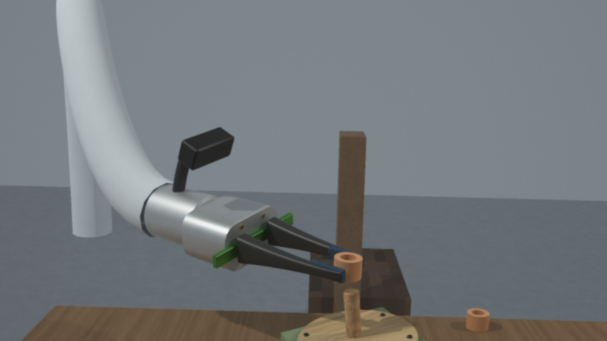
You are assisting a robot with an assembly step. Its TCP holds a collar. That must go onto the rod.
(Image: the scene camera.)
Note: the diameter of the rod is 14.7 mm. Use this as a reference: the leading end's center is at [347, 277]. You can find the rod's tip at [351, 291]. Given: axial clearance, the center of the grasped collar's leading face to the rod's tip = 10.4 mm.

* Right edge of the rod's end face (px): [359, 291]
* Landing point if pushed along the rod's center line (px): [347, 287]
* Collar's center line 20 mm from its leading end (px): [348, 257]

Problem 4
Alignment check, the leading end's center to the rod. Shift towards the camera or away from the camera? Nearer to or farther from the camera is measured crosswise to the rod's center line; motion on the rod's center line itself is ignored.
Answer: Towards
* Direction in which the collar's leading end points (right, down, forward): [-0.05, 0.97, 0.24]
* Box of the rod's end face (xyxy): [343, 288, 359, 295]
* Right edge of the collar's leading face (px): [361, 278]

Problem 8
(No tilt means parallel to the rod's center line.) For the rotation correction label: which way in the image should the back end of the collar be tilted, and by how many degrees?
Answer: Left, 7°
